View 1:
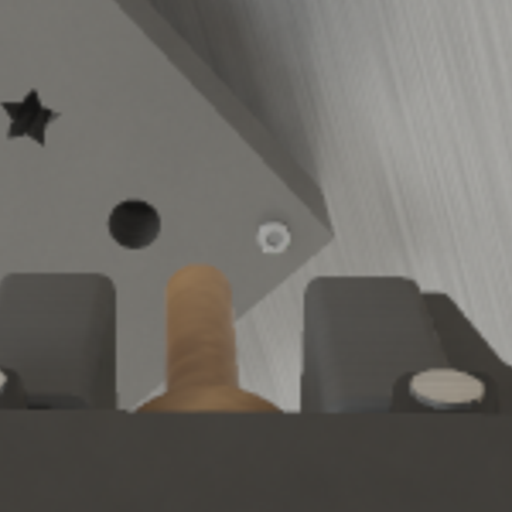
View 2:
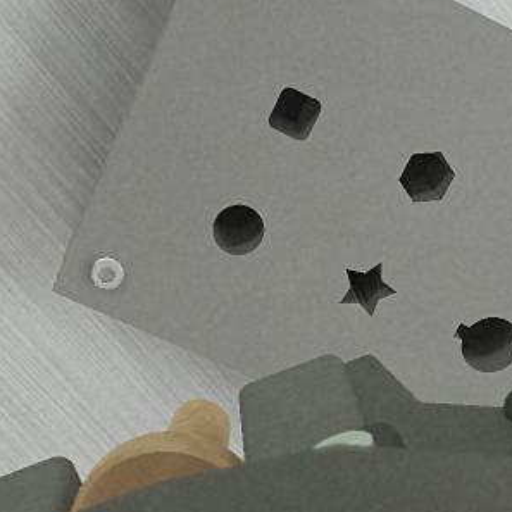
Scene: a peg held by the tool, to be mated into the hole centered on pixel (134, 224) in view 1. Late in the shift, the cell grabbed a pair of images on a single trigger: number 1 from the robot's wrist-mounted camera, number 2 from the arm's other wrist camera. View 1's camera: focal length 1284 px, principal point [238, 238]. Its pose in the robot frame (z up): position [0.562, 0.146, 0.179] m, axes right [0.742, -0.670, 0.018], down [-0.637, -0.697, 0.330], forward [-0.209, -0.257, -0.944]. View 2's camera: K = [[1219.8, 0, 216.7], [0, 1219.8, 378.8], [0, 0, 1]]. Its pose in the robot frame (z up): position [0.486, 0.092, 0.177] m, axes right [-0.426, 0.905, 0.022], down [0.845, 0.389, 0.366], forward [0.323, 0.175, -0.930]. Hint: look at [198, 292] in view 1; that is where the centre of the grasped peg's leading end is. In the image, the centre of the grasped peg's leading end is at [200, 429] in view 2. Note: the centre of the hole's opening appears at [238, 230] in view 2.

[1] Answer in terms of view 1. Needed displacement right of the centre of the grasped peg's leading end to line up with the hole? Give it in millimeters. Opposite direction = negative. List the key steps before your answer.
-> Tip at [198, 292], hole at [134, 224]
Gap along the axis ≈ 40.8 mm
Pushed straight in, it lands at [202, 171]
Its miss has a component of 61.5 px right
Scale that way ≈ 7.97 px/mm
Offset = 61.5 / 7.97 = 7.7 mm
So: -7.7
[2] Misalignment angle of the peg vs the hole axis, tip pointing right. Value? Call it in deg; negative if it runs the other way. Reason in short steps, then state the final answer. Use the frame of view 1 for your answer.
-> Tip at [198, 292]
10 mm back along its center line: [201, 349]
If it were straight, that would be at [197, 334]
The difference has a component of 6.0 px right
At about 11.4 px/mm, that's 6.0 / 11.4 = 0.5 mm
Its rear end leans asin(0.5 / 10) = 3° that way, so its tip points left
So: -3
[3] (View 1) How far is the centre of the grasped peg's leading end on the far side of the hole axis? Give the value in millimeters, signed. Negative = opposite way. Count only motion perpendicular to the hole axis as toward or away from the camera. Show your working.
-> View 1: tip at [198, 292], hole at [134, 224]
View 2: tip at [200, 429], hole at [238, 230]
Let g be the gap along the axis, d the offset away from view 1's camera, and s the offset to the right in view 1
s ≈ 7.7 mm
In view 1 it looks 5.2 mm out along the axis: 0.32 g + 0.94 d - 0.07 s = 5.2
In view 2 it looks 18.9 mm out along the axis: 0.25 g - 0.96 d + 0.11 s = 18.9
Solving: g = 41.5 mm, d = -8.0 mm
So: -8.0
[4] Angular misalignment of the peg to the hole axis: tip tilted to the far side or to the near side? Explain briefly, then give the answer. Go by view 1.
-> If it were straight, the peg would be seen about 22° from end-on
It's seen about 30° from end-on
Its rear end leans 30 - 22 = 8° to the far side, so its tip points to the near side
So: near side
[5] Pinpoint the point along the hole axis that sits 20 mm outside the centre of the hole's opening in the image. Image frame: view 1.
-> [123, 281]
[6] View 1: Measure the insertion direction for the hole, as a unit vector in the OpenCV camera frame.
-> [-0.02, -0.33, 0.94]
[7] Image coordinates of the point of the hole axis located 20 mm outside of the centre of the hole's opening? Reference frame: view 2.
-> [245, 274]
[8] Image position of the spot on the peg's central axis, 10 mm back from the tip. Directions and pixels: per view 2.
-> [191, 460]
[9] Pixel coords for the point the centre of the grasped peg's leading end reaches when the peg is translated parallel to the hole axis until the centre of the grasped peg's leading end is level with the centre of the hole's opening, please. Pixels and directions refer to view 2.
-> [197, 303]
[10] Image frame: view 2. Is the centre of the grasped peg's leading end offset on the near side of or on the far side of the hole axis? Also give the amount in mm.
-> 9.3 mm to the far side
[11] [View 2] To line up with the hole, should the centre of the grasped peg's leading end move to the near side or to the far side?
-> near side
